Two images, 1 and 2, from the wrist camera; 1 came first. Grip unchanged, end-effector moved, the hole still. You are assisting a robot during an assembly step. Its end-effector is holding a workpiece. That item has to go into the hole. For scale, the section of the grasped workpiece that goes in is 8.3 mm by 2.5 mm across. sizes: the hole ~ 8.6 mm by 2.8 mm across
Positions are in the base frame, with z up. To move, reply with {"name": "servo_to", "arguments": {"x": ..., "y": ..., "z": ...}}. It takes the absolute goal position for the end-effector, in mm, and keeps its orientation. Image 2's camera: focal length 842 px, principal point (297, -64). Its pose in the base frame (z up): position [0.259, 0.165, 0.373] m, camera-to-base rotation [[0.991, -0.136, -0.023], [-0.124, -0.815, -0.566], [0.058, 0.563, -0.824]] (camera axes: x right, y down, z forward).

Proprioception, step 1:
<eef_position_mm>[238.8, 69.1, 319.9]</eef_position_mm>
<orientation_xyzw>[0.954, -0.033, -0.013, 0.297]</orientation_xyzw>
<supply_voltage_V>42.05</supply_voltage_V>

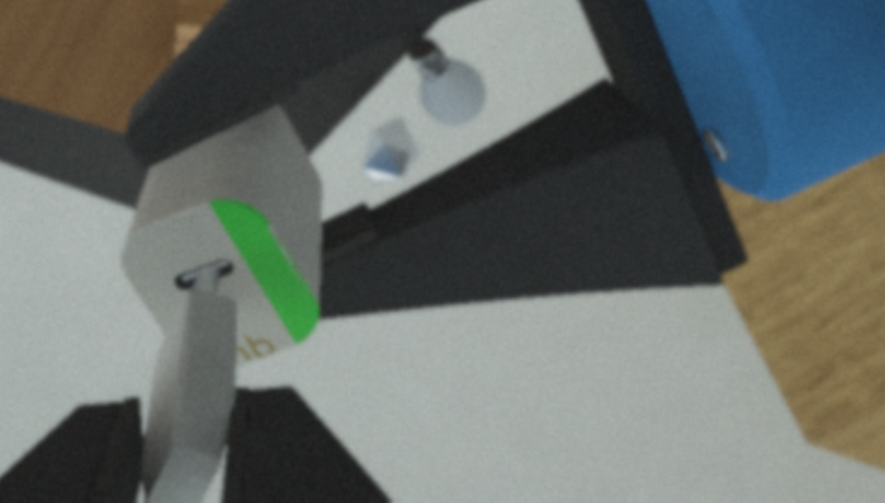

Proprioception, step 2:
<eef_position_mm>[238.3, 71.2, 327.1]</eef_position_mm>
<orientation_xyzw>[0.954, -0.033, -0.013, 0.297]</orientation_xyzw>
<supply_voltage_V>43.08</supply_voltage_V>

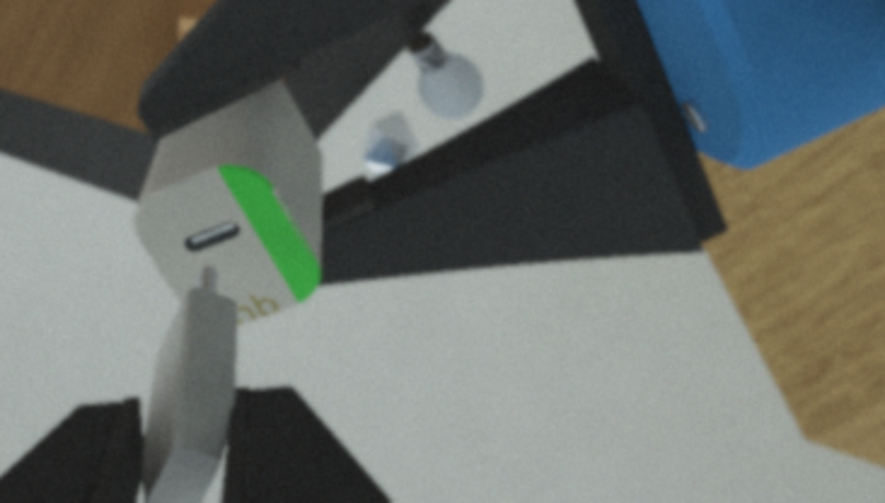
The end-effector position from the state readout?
[238.3, 71.2, 327.1]
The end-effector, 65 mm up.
{"name": "servo_to", "arguments": {"x": 238.3, "y": 71.2, "z": 392.1}}
